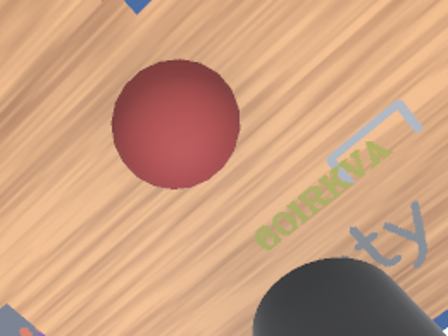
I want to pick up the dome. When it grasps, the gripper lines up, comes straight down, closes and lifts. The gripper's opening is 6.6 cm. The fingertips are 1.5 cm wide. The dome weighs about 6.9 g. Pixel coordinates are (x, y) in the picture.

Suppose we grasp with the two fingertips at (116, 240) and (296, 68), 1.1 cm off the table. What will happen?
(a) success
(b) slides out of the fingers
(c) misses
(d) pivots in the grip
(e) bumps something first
b
